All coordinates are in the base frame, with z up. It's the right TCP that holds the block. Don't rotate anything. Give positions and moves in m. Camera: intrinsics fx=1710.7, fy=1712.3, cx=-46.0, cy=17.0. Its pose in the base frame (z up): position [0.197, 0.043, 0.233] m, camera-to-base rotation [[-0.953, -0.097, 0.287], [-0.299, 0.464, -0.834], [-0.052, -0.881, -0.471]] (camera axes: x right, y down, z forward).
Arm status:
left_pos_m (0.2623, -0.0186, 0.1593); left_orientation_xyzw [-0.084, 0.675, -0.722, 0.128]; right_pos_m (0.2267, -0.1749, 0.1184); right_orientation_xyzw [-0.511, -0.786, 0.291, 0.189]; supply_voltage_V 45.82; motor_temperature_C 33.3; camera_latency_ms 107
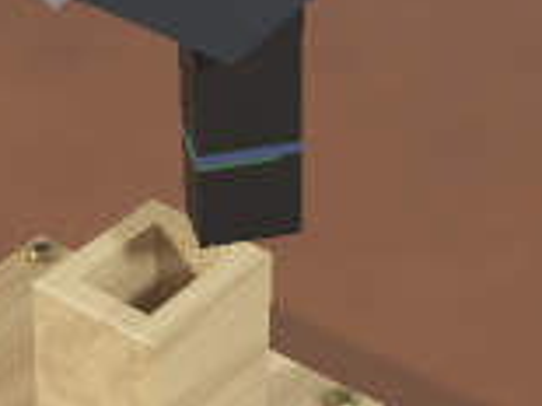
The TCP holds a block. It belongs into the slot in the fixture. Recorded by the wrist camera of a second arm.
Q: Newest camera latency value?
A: 107 ms
